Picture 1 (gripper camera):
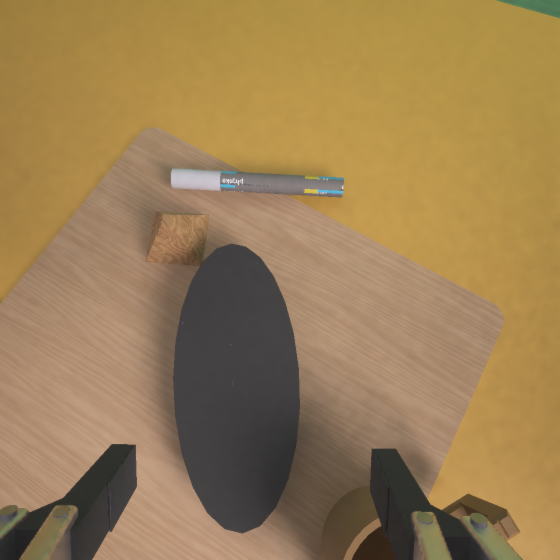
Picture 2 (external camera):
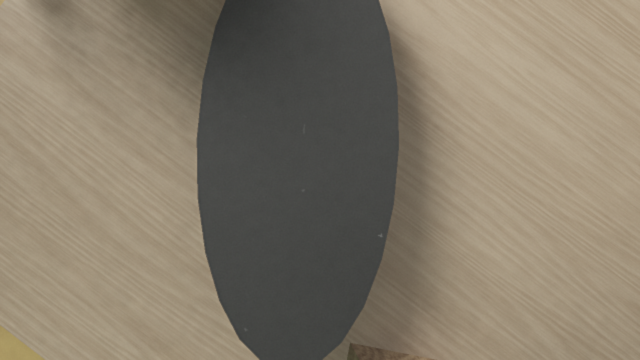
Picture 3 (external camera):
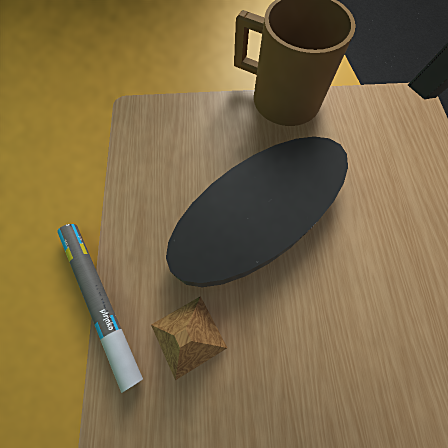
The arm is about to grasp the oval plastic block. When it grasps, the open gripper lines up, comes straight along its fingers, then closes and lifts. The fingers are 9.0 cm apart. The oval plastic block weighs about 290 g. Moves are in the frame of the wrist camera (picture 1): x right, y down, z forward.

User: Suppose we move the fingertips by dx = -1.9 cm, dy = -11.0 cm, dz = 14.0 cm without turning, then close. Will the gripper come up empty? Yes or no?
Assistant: Yes

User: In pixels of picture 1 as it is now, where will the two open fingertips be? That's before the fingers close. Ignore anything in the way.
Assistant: (176, 226) and (302, 228)

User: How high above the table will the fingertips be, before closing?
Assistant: 4.1 cm

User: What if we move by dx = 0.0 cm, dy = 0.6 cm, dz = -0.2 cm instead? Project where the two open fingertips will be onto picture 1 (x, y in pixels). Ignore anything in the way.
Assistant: (135, 484) and (371, 488)

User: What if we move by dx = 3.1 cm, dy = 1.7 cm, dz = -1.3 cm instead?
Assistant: (211, 529) and (466, 533)

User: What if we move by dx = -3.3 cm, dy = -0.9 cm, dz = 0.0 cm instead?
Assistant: (49, 442) and (283, 446)

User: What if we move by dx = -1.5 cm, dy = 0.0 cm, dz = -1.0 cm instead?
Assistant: (84, 477) and (333, 481)

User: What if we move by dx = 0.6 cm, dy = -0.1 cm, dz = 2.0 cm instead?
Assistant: (165, 443) and (374, 446)

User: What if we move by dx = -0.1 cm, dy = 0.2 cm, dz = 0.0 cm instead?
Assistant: (134, 470) and (368, 474)

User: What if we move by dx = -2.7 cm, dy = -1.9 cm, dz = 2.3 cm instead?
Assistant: (92, 398) and (297, 402)

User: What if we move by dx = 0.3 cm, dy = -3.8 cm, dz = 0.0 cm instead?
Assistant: (143, 367) and (377, 370)
